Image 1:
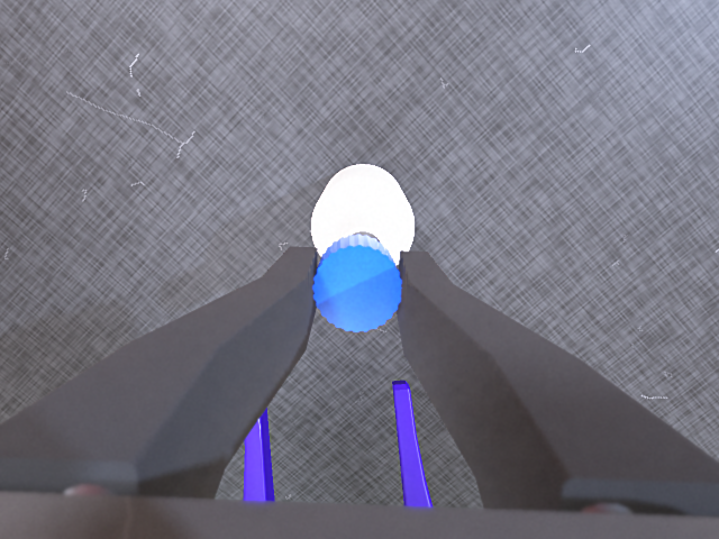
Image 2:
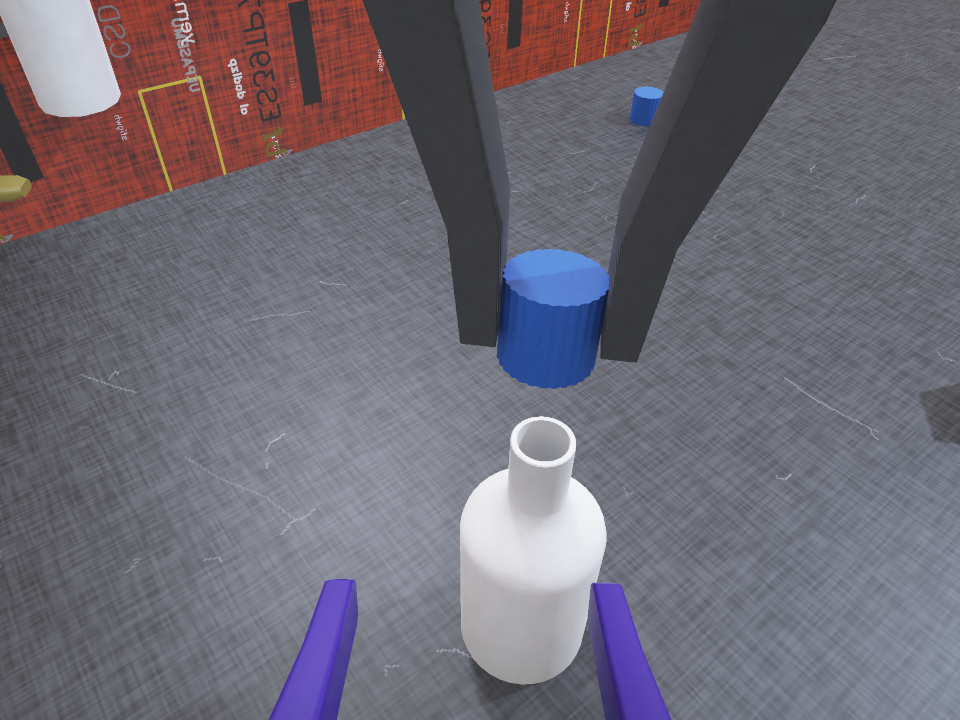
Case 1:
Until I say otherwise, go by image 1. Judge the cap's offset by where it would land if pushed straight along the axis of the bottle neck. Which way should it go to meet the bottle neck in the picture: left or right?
Right
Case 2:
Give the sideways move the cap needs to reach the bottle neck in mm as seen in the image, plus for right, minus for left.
+1.4 mm
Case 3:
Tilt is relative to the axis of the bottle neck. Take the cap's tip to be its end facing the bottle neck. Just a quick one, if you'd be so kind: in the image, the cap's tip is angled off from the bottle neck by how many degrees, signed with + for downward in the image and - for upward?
+5°
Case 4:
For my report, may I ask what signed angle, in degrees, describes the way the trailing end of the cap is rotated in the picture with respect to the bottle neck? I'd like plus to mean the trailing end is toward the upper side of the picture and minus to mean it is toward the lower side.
+5°
